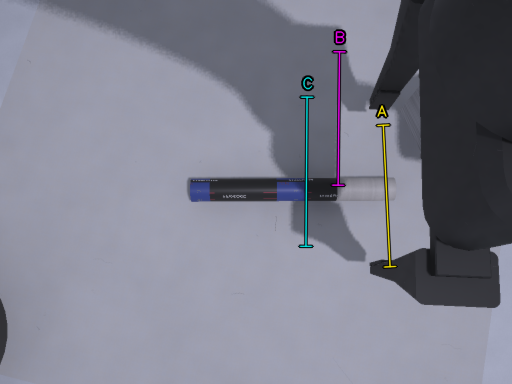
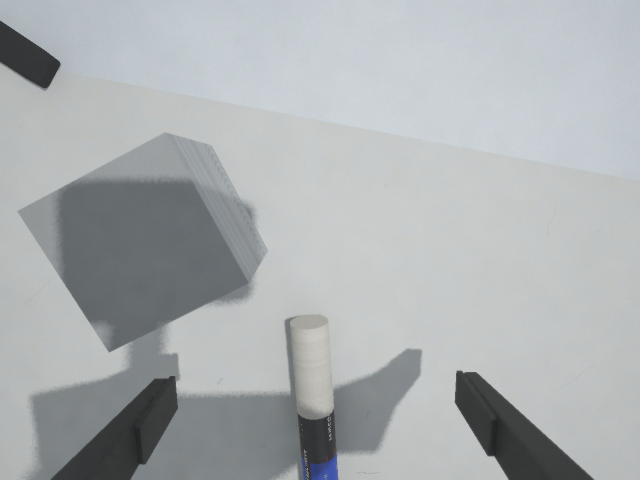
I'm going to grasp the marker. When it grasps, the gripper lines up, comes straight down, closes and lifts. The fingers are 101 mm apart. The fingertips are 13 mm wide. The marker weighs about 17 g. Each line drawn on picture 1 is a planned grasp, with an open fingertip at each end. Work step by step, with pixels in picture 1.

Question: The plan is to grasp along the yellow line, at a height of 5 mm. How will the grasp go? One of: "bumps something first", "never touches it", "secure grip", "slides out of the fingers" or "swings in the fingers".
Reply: Open fingertips: (390, 266) and (383, 125)
Way in: clear.
The fingers overlap it by 11 mm from their tips.
Width at the pads: 15 mm
Once gripped, the pads press on it head-on.
Weight: about 17 g
Center of mass: (293, 189), 66 mm horizontally from the middle of where it's gripped
The pads can hold that.
Answer: secure grip
